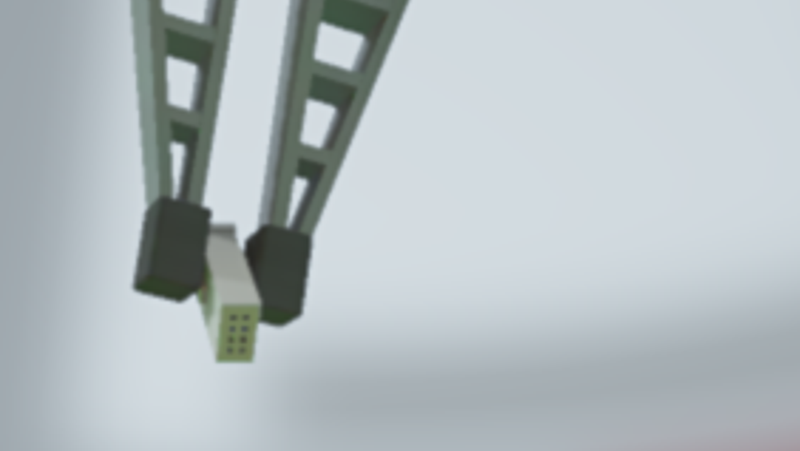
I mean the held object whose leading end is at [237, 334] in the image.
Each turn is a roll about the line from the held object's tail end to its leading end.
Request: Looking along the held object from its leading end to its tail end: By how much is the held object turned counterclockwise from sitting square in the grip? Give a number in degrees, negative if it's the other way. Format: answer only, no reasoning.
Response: 14.9
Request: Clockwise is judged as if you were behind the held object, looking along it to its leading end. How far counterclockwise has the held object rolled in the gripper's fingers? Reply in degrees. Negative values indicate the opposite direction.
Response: -14.9
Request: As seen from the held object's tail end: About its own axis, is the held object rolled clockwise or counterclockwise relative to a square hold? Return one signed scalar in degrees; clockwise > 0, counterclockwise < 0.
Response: 14.9
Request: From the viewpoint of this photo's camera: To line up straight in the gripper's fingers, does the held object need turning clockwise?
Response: yes
